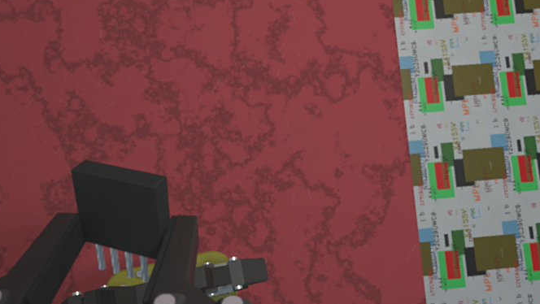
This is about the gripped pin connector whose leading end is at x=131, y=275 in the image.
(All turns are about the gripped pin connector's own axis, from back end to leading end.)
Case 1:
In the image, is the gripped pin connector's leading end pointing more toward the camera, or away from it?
Away
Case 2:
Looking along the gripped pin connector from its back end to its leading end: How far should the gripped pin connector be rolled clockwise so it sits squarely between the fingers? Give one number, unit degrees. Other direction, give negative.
-17
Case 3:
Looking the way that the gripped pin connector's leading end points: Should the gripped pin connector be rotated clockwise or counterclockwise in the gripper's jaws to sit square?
Counterclockwise
